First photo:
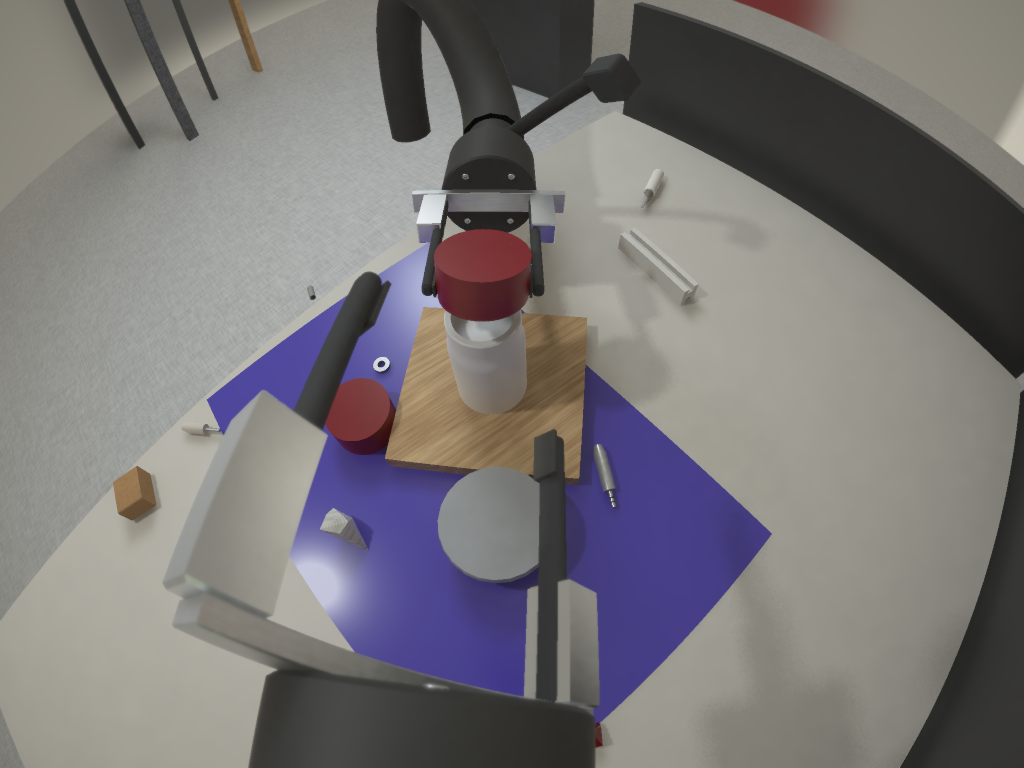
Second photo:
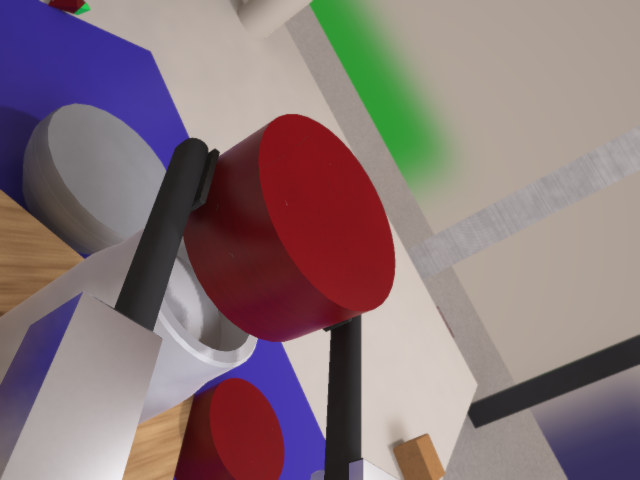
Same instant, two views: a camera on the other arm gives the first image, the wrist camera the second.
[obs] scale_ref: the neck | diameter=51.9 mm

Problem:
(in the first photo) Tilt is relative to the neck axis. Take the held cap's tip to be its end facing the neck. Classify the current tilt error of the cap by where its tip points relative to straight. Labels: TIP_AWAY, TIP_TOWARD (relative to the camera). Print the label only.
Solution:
TIP_TOWARD
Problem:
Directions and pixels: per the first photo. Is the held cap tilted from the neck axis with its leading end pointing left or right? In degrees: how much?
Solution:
5° left
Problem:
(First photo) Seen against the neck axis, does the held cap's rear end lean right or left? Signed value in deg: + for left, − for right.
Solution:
-5
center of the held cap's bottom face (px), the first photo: (483, 292)
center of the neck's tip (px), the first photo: (482, 315)
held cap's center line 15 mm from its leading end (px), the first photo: (482, 272)
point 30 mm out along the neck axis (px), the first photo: (478, 284)
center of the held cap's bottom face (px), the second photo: (259, 247)
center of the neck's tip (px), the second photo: (207, 287)
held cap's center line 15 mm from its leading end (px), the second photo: (297, 228)
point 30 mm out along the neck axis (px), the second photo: (282, 242)
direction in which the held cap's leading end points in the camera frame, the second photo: [-0.77, 0.37, 0.52]
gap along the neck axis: 23.3 mm
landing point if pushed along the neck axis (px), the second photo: (201, 282)
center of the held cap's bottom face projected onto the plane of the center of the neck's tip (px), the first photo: (486, 315)
